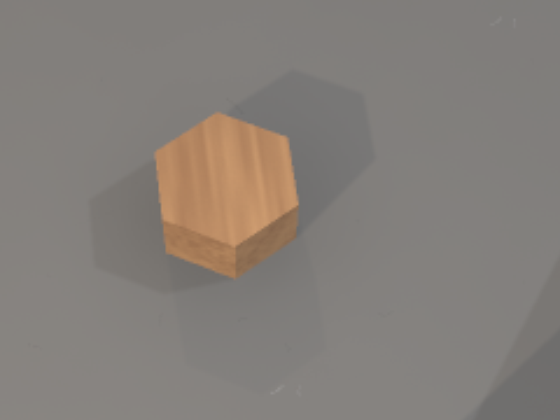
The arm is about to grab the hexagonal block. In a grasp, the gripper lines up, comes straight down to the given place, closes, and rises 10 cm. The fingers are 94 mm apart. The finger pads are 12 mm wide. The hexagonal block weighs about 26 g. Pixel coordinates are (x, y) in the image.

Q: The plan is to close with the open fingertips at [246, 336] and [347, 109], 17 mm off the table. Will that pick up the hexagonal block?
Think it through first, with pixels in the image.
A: Way in: clear.
The fingers overlap it by 7 mm from their tips.
They meet a corner or a slope.
That's too steep for friction to hold.
Answer: No
